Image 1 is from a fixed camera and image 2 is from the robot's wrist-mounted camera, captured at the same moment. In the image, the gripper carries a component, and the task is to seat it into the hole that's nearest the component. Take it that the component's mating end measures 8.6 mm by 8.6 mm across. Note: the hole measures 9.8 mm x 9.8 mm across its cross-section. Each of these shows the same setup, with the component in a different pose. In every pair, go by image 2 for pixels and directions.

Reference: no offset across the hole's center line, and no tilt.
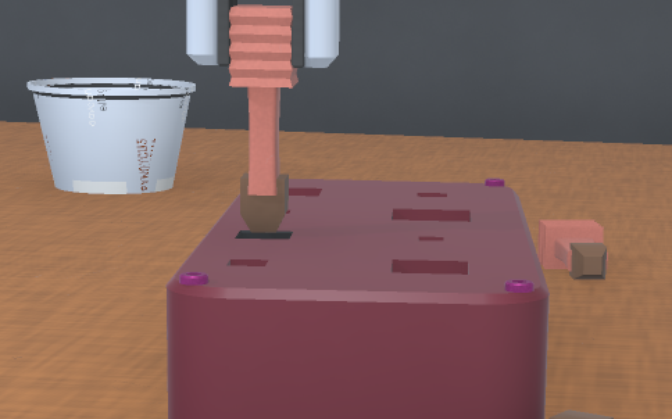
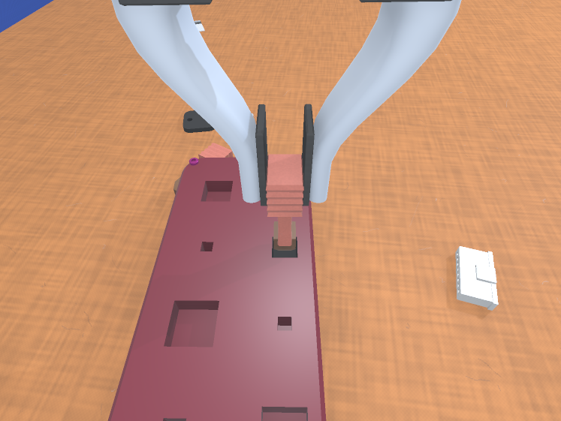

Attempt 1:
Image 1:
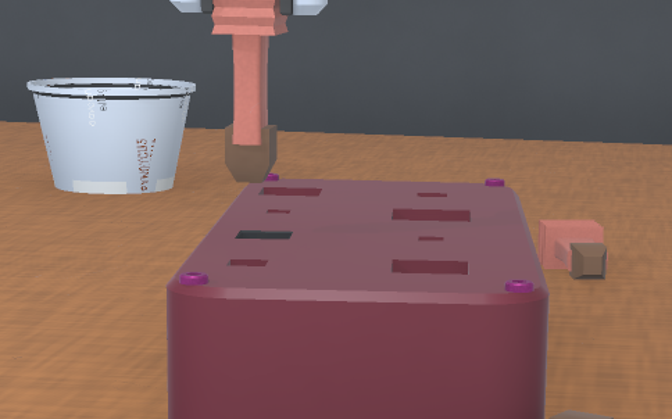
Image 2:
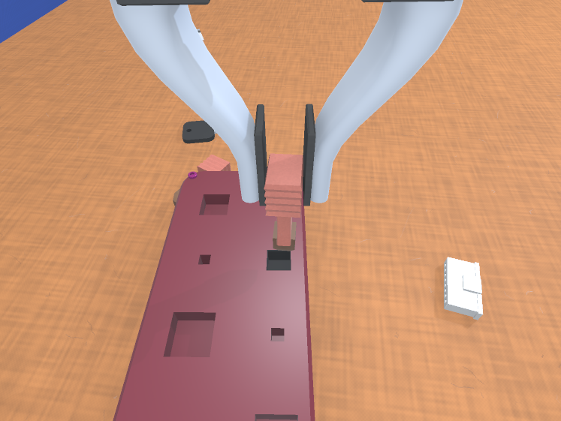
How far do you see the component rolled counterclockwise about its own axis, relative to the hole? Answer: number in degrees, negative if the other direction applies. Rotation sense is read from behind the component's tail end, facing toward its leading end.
-4
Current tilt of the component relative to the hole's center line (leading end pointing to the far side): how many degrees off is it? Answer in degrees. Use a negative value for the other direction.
0
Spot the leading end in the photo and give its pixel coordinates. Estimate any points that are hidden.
(284, 245)
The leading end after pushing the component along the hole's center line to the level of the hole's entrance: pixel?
(284, 259)
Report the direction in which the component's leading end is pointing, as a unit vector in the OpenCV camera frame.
[0.02, 0.68, 0.73]

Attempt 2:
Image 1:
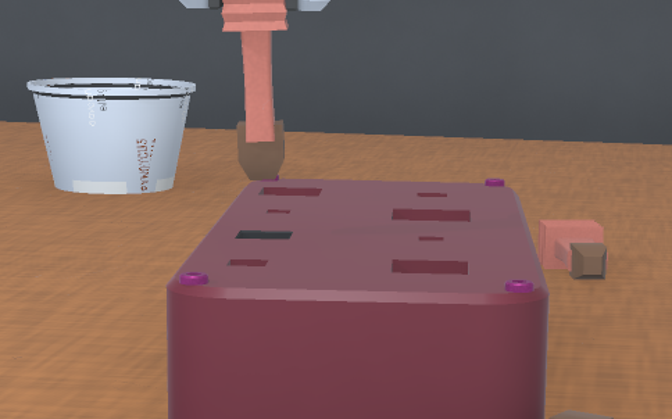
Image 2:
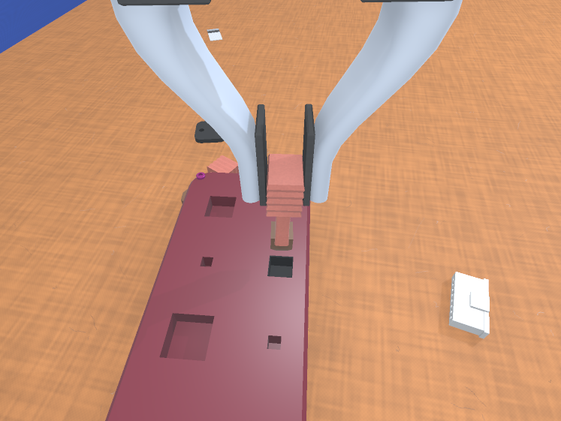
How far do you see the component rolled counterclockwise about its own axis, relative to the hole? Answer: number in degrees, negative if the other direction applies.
4
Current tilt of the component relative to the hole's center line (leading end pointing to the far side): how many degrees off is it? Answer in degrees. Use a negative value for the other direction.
0
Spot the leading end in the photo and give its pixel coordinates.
(281, 245)
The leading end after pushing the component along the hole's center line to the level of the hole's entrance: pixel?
(281, 260)
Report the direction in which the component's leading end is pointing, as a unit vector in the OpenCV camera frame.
[-0.02, 0.68, 0.73]
